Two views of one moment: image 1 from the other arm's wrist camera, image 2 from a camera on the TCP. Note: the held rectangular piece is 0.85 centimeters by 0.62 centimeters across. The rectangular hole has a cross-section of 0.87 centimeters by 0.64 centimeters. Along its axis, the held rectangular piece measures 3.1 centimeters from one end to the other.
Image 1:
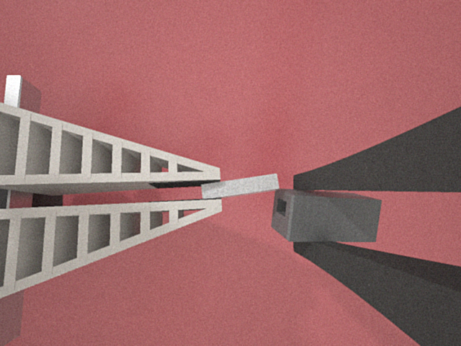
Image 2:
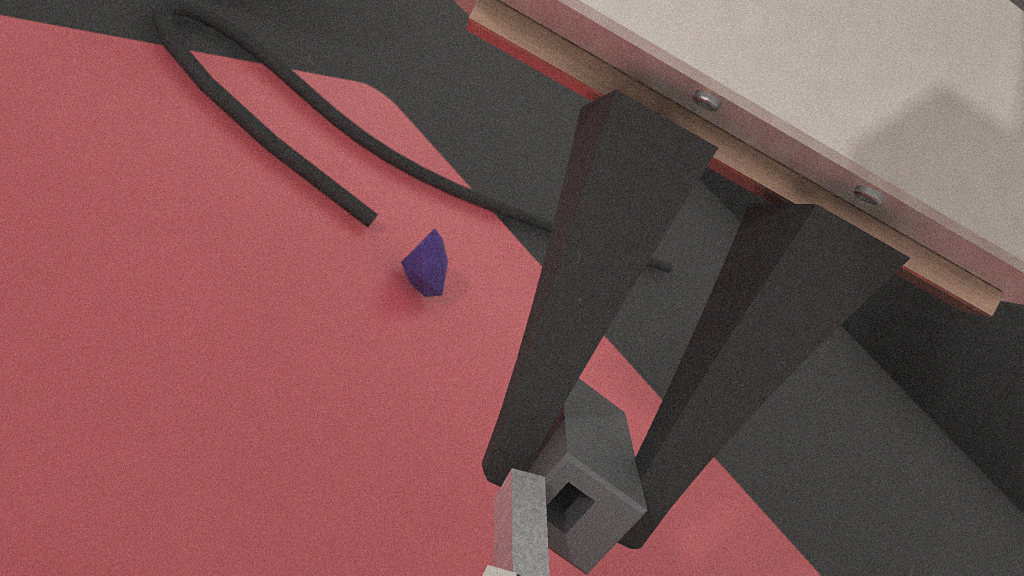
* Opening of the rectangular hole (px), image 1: [281, 206]
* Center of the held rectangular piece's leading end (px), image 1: [276, 182]
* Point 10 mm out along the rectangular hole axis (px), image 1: [259, 206]
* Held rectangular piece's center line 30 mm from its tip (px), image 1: [207, 192]
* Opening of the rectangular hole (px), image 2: [566, 508]
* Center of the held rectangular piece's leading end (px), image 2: [519, 487]
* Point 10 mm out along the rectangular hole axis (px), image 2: [568, 539]
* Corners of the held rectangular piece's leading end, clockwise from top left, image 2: [511, 468], [544, 476], [526, 505], [494, 497]
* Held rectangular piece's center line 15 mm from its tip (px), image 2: [520, 560]
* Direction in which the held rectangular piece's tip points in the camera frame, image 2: [-0.02, -0.60, 0.80]
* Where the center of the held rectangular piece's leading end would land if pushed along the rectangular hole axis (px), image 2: [519, 478]
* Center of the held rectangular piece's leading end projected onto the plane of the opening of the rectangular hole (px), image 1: [283, 182]

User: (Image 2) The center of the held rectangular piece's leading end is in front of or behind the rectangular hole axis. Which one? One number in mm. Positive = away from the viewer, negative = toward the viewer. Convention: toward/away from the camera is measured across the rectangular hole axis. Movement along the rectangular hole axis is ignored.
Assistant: -6.1

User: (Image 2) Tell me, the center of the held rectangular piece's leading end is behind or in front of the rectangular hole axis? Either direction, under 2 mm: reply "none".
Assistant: In front

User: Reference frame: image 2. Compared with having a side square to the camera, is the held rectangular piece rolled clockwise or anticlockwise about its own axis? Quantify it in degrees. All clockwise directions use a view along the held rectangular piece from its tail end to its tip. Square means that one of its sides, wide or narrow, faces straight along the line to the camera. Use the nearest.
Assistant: Clockwise, 23 degrees

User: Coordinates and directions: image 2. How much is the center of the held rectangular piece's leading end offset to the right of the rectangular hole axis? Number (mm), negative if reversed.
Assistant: -8.5

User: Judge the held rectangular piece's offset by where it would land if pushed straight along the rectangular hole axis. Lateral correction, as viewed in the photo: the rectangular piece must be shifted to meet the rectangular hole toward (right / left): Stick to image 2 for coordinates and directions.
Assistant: Right

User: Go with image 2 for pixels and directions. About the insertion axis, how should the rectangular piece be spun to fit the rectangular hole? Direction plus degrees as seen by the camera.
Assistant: CW 16°

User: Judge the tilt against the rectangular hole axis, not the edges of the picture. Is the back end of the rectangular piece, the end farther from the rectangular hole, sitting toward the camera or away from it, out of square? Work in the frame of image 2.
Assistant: Away from it

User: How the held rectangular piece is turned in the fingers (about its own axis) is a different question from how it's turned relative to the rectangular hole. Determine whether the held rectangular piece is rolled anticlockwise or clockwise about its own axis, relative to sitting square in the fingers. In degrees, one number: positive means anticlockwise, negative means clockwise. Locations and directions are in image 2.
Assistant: 0
